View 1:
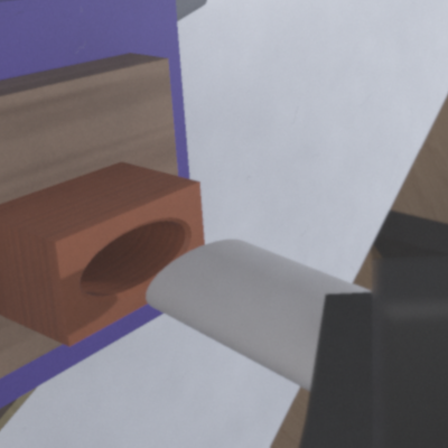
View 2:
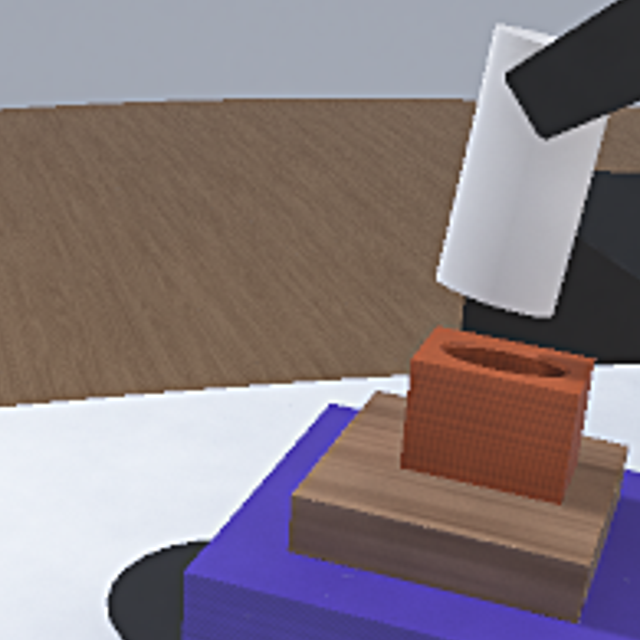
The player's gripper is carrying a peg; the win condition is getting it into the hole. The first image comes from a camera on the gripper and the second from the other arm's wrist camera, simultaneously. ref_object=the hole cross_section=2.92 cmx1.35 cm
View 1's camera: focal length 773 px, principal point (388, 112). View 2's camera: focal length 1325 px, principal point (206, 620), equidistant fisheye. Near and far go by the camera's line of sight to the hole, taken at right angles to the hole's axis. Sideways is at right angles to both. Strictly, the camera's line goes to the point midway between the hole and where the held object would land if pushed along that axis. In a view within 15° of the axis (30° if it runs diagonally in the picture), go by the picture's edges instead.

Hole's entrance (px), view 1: (139, 258)
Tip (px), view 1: (202, 273)
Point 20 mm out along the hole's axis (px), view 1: (205, 280)
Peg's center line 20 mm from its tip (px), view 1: (263, 301)
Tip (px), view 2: (494, 295)
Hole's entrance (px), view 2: (505, 358)
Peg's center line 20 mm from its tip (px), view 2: (515, 215)
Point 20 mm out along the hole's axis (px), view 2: (515, 277)
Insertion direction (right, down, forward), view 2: [-0.02, 0.83, 0.56]
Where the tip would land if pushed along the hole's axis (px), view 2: (487, 351)
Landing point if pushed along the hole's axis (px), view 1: (157, 257)
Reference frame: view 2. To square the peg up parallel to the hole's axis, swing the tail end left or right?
Left
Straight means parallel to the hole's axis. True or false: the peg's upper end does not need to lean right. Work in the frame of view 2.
true
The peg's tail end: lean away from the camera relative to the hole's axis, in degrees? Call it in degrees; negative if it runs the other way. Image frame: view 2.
-2.1
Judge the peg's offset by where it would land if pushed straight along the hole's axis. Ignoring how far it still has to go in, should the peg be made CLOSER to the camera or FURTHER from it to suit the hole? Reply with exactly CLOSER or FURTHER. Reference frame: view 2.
CLOSER
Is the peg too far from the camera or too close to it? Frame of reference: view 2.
Too far from the camera, by 2.7 mm.
